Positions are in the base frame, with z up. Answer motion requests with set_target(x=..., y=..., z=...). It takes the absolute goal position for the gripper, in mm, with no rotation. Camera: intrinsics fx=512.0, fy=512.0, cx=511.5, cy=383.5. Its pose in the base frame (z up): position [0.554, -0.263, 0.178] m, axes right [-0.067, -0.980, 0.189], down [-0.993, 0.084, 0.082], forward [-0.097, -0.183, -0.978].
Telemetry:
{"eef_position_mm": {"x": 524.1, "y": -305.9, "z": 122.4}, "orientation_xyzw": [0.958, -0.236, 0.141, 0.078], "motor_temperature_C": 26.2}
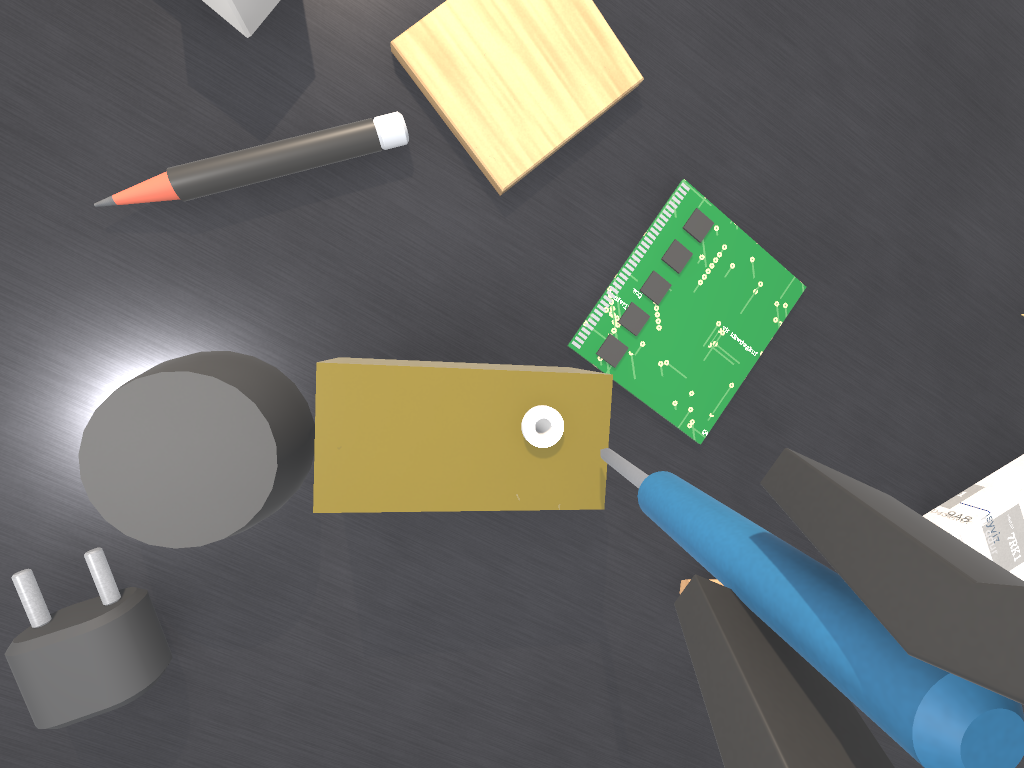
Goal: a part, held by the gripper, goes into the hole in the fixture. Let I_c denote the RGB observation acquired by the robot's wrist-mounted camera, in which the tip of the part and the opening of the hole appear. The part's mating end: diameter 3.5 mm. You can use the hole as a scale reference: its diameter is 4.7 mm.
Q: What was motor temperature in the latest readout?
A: 26.2 C

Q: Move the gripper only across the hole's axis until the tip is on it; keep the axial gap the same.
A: set_target(x=531.9, y=-290.3, z=122.4)
